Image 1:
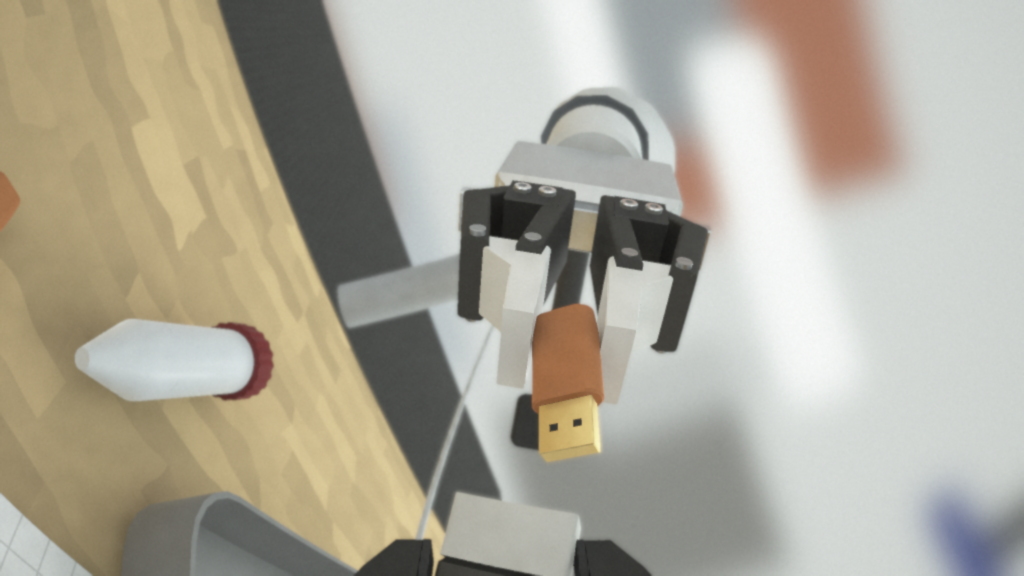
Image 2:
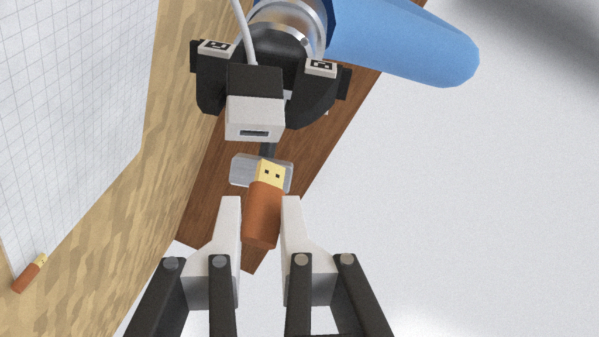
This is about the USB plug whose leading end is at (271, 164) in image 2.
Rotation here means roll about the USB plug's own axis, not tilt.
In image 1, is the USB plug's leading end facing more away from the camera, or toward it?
Toward
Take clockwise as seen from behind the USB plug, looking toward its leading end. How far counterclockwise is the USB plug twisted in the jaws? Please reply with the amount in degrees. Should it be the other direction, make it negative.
-26
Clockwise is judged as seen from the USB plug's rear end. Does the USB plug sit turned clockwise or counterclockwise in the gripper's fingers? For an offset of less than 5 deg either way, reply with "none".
Clockwise
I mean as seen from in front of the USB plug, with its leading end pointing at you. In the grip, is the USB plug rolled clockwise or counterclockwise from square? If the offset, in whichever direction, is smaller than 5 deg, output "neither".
Counterclockwise
